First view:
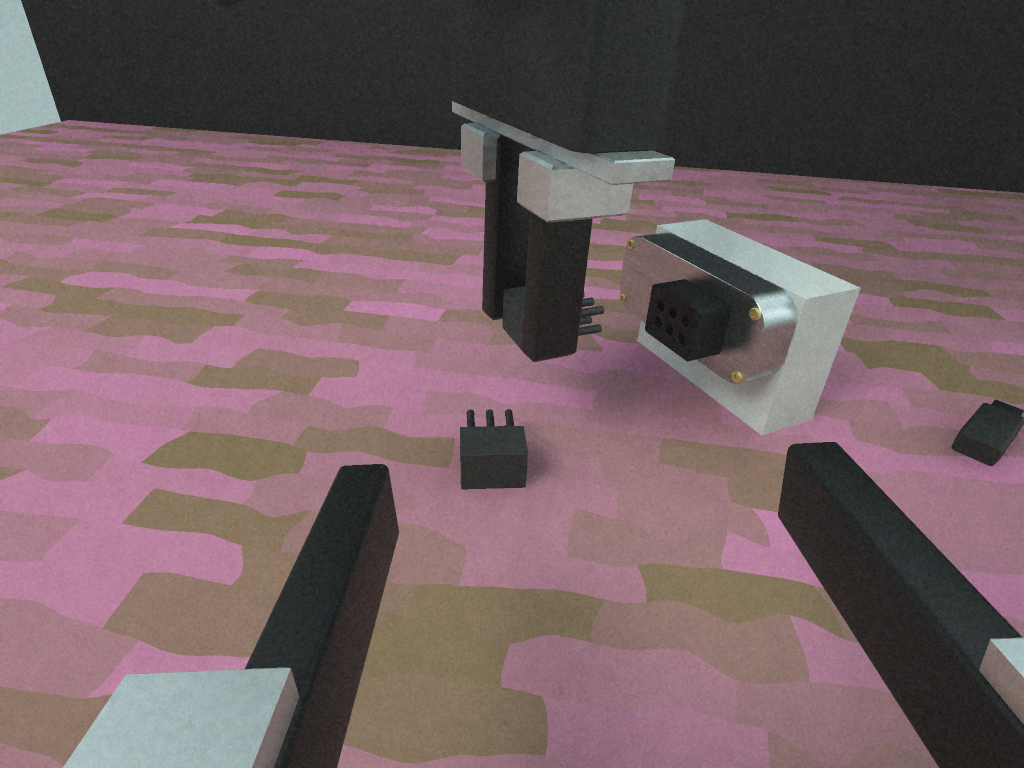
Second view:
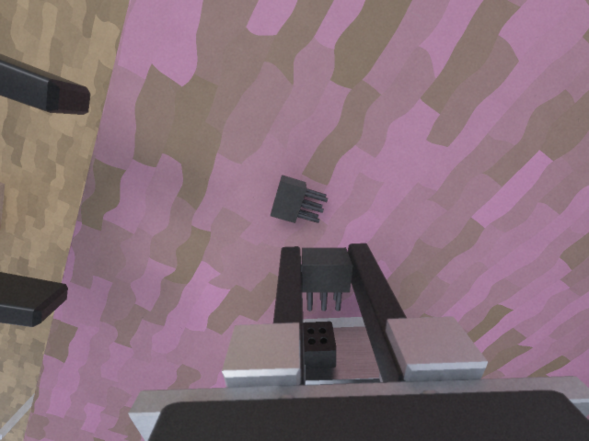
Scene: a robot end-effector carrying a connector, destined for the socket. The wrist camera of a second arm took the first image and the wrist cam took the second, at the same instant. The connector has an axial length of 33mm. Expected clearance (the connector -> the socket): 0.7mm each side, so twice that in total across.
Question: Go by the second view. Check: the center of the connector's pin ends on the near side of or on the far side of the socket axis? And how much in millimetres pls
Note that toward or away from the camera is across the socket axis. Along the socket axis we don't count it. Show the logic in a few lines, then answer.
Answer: The second view: leading end at [323, 303], socket at [311, 335]
The first view: leading end at [591, 310], socket at [670, 322]
Let g be the gap along the axis, d the offset away from the second view's camera, and s the offset to the right in the second view
s ≈ 7.9 mm
In the second view it looks 16.5 mm out along the axis: 0.63 g + 0.77 d - 0.03 s = 16.5
In the first view it looks -10.8 mm across the axis (down is positive): 0.81 d - 0.58 s = -10.8
Solving: g = 35.9 mm, d = -7.7 mm
Answer: 7.7 mm to the near side

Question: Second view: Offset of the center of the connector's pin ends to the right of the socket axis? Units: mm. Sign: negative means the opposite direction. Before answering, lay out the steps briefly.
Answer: Leading end at [323, 303], socket at [311, 335]
Gap along the axis ≈ 35.7 mm
Pushed straight in, it lands at [323, 346]
Its miss has a component of 11.9 px right
Scale that way ≈ 1.51 px/mm
Offset = 11.9 / 1.51 = 7.9 mm
Answer: 7.9

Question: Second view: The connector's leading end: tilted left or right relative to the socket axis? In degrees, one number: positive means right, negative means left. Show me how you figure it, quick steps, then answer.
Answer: Leading end at [323, 303]
30 mm back along its center line: [325, 260]
If it were straight, that would be at [322, 261]
The difference has a component of 2.9 px right
At about 1.89 px/mm, that's 2.9 / 1.89 = 1.5 mm
Its tail end leans asin(1.5 / 30) = 3° that way, so its leading end points left
Answer: -3
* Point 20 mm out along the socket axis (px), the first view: [631, 330]
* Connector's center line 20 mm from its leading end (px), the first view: [546, 317]
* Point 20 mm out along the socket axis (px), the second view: [310, 313]
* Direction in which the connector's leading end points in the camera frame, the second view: [0.01, 0.92, 0.40]
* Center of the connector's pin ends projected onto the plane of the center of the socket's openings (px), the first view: [662, 297]

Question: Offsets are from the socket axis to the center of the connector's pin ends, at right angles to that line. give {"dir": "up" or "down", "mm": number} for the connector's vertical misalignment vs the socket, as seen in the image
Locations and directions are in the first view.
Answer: {"dir": "up", "mm": 10.7}

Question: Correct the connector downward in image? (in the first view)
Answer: Yes

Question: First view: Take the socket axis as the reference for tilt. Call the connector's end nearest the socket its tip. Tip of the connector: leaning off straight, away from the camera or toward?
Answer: Toward
